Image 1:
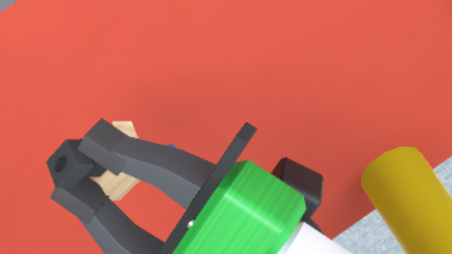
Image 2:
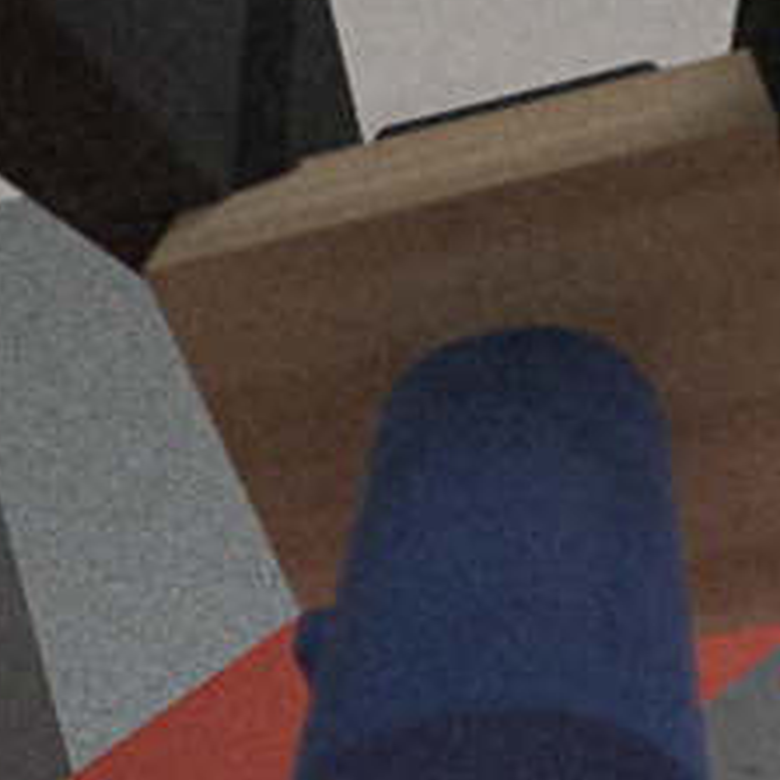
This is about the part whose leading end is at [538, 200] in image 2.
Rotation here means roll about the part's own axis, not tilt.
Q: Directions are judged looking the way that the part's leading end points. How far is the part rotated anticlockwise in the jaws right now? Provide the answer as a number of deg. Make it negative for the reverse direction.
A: 13
